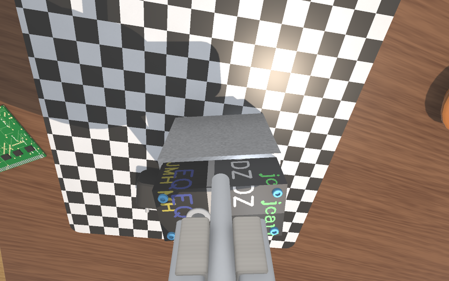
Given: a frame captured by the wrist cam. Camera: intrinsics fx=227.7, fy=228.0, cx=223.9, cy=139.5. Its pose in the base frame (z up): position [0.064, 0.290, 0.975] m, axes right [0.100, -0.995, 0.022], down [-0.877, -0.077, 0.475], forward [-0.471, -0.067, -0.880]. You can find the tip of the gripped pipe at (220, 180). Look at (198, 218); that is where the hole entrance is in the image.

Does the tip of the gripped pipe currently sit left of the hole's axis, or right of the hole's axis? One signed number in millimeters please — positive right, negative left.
10.7

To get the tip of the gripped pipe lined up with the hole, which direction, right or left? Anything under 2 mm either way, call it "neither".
Left

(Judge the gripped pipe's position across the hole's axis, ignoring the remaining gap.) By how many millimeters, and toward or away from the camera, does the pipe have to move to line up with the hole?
38.0 mm away from the camera.

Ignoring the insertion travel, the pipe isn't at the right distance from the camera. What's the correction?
Move it farther from the camera.

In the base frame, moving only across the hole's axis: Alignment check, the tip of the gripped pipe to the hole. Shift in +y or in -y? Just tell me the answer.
+y

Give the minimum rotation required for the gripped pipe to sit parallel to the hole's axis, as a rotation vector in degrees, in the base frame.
[0, 0, 0]

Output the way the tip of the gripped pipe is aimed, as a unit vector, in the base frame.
[0.00, 0.00, -1.00]

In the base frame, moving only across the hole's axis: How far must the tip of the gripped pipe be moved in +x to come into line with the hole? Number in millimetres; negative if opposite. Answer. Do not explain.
-38.3

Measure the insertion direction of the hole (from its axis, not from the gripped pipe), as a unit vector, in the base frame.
[0.00, 0.00, -1.00]

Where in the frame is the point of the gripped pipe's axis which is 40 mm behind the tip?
(221, 257)

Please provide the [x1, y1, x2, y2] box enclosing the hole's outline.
[191, 213, 205, 223]

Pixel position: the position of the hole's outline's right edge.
(205, 218)

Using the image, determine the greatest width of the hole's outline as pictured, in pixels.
14 px

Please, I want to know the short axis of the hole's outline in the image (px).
10 px

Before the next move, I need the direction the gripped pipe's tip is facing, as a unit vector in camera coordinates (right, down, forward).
[-0.02, -0.47, 0.88]

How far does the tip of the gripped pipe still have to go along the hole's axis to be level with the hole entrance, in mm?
11.0 mm

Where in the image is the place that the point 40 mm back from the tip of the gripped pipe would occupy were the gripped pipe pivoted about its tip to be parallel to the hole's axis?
(221, 257)

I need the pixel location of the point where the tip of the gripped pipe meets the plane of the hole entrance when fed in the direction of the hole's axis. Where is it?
(220, 167)

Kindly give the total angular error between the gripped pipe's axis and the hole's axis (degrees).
0°
